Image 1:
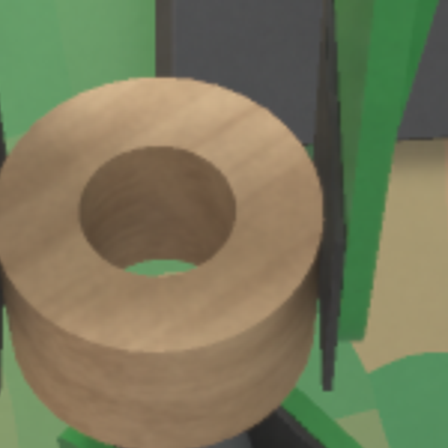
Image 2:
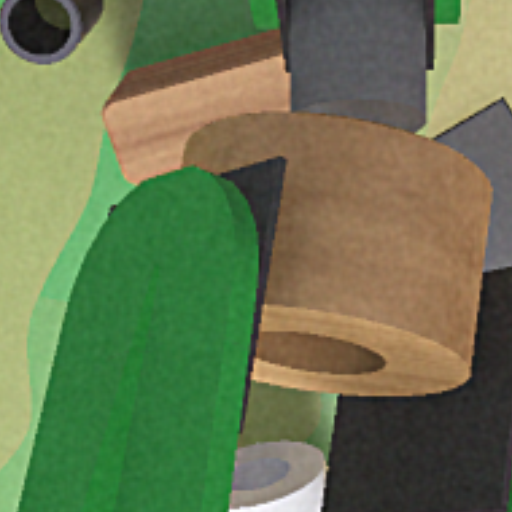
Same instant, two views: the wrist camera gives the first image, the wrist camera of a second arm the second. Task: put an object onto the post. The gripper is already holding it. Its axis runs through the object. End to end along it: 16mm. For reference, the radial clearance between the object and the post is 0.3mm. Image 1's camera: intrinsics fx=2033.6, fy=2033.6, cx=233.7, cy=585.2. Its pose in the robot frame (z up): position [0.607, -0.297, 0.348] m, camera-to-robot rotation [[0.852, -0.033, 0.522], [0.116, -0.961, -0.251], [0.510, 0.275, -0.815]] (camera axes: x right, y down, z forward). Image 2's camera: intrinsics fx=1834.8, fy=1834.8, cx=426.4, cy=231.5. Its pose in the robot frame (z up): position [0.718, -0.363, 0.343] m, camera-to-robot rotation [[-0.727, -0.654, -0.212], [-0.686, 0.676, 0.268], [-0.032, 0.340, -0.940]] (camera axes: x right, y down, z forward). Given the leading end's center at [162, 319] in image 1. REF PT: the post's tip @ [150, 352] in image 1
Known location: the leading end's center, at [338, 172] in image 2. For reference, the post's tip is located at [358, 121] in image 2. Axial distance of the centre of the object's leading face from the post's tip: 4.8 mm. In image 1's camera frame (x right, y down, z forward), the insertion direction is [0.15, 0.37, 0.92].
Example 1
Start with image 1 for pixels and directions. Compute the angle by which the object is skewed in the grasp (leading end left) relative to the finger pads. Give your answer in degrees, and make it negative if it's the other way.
0

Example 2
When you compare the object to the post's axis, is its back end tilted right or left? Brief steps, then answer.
Leading end at [162, 319]
10 mm back along its center line: [159, 252]
If it were straight, that would be at [140, 259]
The difference has a component of 20.2 px right
At about 12.31 px/mm, that's 20.2 / 12.31 = 1.6 mm
Its back end leans asin(1.6 / 10) = 9° that way, so its leading end points left
Answer: right

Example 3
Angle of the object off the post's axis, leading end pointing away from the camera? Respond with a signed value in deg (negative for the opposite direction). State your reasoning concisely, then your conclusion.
Leading end at [162, 319]
10 mm back along its center line: [159, 252]
If it were straight, that would be at [140, 259]
The difference has a component of 0.3 px farther from the camera
At about 10.48 px/mm, that's 0.3 / 10.48 = 0.0 mm
Its back end leans asin(0.0 / 10) = 0° that way
Answer: 0
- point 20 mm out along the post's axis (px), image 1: [103, 231]
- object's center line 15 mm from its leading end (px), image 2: [312, 343]
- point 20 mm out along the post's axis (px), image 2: [362, 351]
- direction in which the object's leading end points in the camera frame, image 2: [0.13, -0.94, 0.32]
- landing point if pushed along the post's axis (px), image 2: [338, 117]
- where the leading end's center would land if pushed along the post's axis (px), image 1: [172, 346]
